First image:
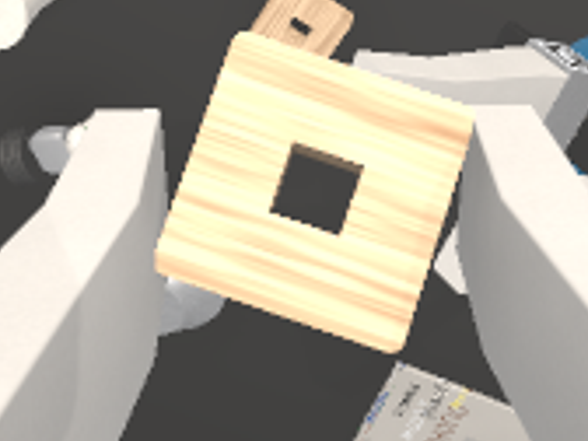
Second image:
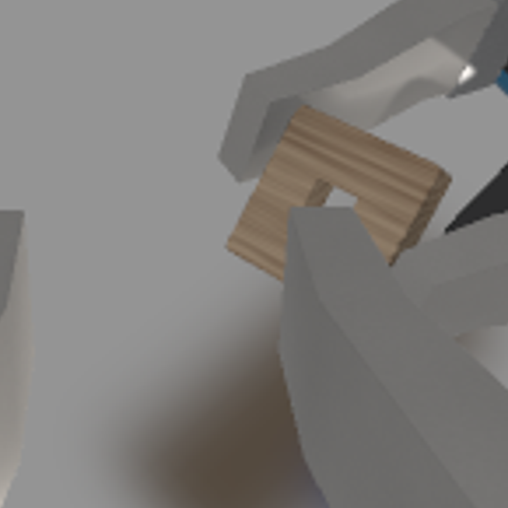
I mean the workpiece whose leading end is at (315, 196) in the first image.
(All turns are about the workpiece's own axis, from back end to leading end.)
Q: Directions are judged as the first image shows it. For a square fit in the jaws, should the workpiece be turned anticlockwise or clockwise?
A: Anticlockwise
